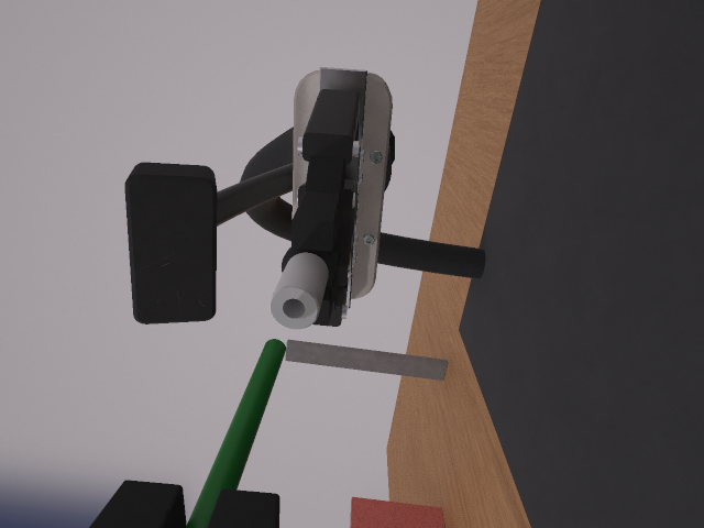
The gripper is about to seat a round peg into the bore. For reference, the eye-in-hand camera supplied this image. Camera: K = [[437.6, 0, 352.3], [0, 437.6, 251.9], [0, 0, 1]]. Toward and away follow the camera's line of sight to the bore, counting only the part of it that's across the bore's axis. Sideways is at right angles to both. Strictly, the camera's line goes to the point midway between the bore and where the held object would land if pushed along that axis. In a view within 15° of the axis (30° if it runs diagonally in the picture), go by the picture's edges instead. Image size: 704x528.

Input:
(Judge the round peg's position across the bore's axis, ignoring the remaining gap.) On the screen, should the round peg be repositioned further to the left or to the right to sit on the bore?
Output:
It should be repositioned further to the right.
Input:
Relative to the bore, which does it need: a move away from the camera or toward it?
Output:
toward
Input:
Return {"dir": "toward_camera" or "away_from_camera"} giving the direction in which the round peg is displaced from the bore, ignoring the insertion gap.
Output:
{"dir": "away_from_camera"}
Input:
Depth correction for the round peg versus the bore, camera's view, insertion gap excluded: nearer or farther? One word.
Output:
nearer
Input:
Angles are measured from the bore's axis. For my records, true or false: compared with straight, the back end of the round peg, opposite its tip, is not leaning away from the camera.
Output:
False
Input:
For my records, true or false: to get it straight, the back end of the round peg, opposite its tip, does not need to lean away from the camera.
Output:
True
